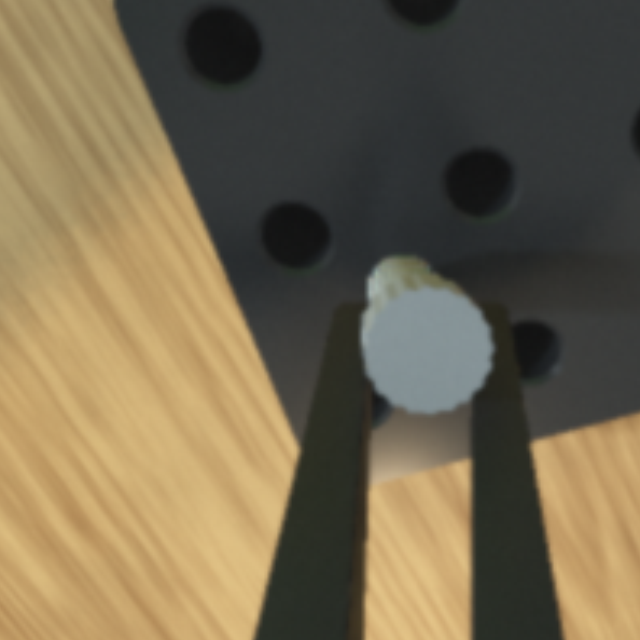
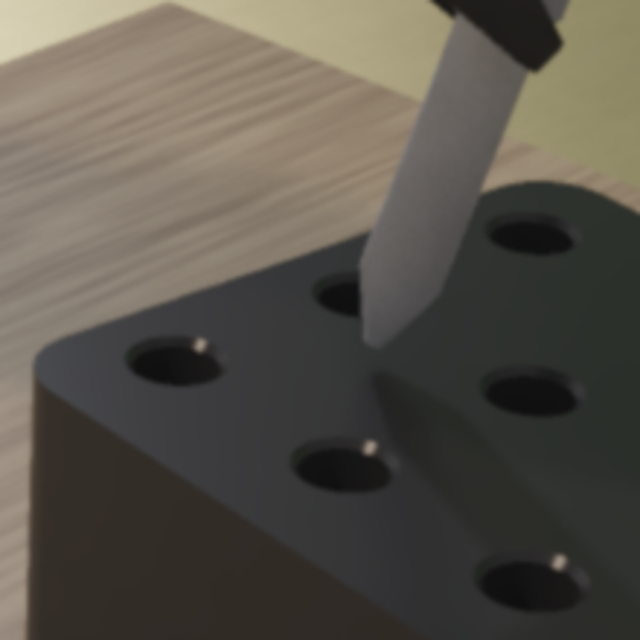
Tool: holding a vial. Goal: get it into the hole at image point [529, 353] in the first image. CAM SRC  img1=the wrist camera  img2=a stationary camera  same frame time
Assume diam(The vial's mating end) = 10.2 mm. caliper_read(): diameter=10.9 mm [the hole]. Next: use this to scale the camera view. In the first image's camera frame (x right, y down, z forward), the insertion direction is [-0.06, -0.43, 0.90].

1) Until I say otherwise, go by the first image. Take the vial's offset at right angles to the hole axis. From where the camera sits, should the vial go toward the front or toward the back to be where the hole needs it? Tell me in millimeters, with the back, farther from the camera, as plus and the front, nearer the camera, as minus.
+16 mm
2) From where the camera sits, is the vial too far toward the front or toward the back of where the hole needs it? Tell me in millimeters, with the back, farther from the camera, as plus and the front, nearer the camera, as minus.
-16 mm
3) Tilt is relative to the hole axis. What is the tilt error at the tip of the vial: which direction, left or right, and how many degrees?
Left, 6°
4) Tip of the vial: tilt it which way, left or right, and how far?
6° to the right
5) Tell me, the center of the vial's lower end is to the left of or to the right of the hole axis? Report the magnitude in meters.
0.020 m left
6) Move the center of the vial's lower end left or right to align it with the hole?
right
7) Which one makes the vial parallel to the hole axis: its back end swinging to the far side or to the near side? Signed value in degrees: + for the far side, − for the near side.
15
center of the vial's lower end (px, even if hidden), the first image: (400, 282)
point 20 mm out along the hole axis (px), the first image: (543, 412)
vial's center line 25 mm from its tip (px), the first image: (409, 303)
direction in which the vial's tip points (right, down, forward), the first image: [-0.13, -0.17, 0.98]
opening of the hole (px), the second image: (344, 464)
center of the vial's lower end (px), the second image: (374, 343)
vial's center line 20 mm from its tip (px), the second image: (431, 198)
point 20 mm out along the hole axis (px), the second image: (356, 310)
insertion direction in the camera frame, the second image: [-0.03, 0.88, 0.47]
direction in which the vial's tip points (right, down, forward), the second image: [-0.30, 0.86, 0.42]
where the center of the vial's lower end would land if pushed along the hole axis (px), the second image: (372, 361)
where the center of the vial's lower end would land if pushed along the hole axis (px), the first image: (400, 276)
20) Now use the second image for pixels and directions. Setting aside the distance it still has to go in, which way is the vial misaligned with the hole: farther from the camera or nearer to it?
Farther
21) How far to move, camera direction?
25 mm toward the camera.
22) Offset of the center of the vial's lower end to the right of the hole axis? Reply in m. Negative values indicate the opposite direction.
0.002
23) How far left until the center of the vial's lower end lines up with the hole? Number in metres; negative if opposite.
0.002
